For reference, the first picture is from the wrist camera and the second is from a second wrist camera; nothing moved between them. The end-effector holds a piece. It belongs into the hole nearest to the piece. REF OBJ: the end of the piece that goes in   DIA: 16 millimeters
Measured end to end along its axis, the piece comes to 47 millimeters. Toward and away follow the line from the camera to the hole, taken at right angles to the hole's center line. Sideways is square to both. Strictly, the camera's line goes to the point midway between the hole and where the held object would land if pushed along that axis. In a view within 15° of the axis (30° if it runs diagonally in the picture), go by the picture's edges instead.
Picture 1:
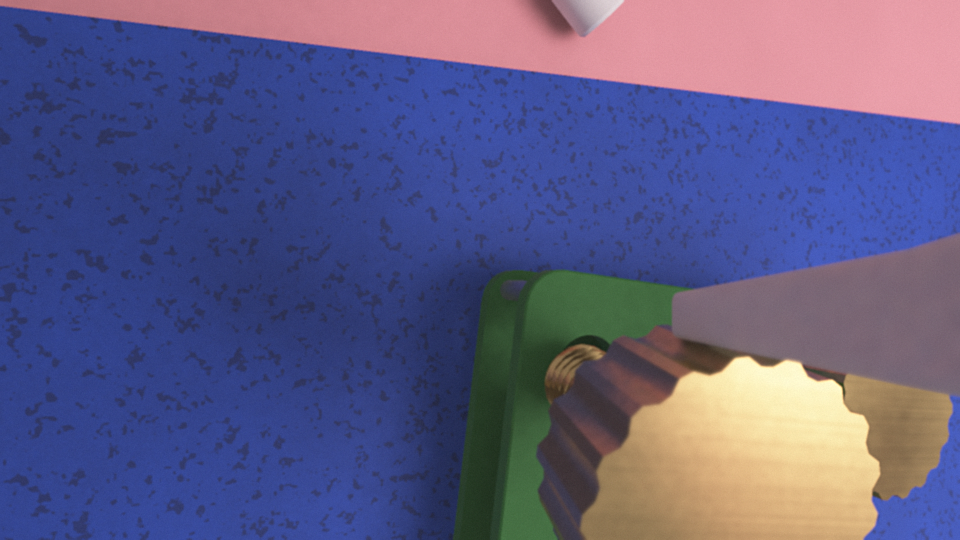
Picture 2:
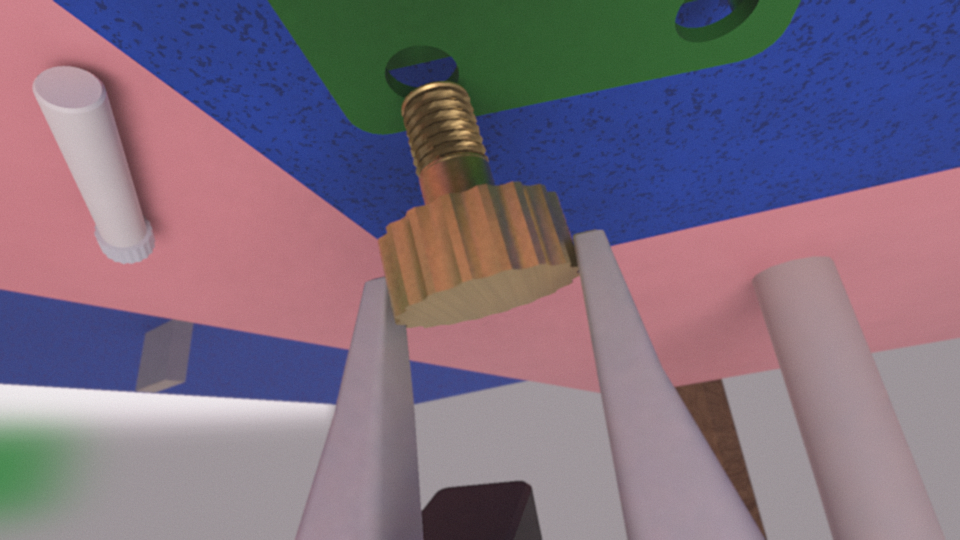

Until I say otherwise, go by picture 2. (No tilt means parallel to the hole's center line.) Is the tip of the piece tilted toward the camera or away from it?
toward

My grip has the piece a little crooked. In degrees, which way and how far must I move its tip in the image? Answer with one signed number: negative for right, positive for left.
-10°

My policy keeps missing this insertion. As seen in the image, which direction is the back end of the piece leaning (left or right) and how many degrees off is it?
Right, 10 degrees

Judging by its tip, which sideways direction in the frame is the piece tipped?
Left

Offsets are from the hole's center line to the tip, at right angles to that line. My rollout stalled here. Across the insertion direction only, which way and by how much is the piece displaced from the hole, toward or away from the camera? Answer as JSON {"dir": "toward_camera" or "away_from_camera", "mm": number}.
{"dir": "away_from_camera", "mm": 4.2}

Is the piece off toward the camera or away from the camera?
away from the camera

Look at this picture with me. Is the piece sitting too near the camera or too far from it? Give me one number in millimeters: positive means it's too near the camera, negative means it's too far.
-4.2 mm

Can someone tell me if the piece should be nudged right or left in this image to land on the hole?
It should be nudged left.

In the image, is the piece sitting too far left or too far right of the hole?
Right

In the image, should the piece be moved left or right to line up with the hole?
Left
